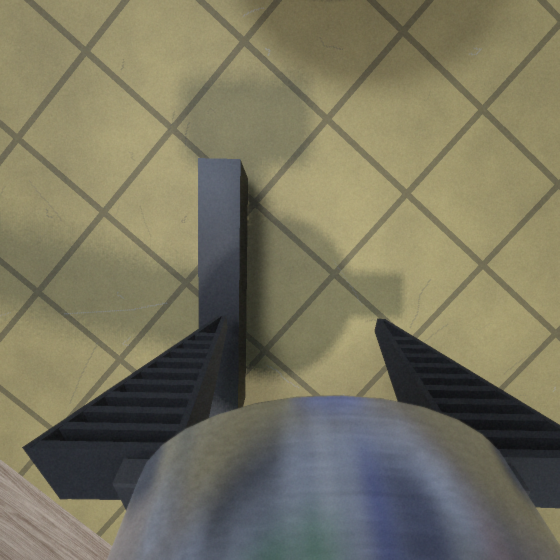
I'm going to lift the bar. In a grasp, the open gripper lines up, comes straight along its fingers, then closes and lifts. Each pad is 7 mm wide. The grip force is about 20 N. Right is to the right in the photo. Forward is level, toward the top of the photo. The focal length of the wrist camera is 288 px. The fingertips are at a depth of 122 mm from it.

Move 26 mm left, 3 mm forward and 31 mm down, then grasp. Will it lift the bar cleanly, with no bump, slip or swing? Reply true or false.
true

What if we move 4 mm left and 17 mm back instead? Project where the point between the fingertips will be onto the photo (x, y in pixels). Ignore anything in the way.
(292, 363)

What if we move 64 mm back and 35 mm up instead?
(308, 544)

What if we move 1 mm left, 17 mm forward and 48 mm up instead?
(313, 300)
